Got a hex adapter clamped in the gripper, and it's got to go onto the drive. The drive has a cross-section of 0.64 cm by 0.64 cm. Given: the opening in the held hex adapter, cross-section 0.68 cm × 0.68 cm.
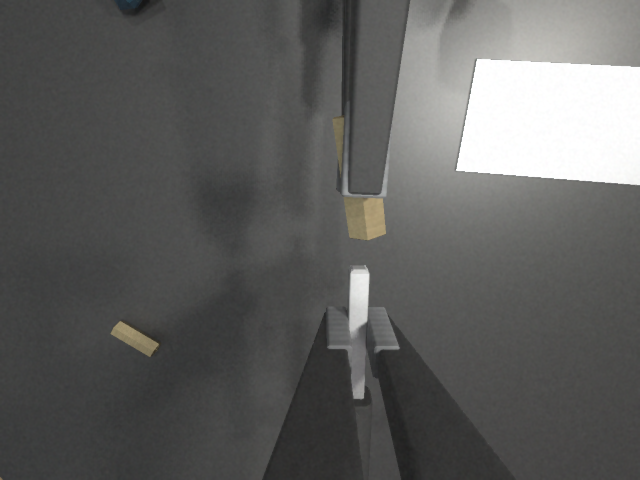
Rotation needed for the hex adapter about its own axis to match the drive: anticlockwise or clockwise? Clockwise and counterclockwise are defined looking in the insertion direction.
Clockwise
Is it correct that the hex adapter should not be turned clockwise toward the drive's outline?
No
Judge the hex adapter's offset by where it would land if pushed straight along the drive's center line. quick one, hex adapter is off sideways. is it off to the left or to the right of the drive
to the right
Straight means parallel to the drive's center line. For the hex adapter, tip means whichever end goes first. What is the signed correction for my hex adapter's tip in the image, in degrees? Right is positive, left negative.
-8°
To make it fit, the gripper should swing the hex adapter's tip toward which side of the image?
Left
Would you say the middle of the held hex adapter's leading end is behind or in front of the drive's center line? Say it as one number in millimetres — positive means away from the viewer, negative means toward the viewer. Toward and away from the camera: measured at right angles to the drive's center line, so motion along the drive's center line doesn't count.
1.3
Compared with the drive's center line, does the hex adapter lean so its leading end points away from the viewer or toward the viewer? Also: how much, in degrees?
12° away
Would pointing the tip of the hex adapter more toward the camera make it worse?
No
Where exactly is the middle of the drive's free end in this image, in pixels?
(358, 267)
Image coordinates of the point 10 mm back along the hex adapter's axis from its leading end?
(363, 202)
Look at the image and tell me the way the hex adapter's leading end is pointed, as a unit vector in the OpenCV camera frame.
[0.17, 0.90, 0.41]
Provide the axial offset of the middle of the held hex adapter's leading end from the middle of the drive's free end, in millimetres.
11.5
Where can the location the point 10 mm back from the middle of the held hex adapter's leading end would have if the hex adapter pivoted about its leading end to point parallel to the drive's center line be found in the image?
(368, 201)
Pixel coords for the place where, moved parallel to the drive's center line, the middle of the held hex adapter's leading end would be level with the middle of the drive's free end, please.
(365, 266)
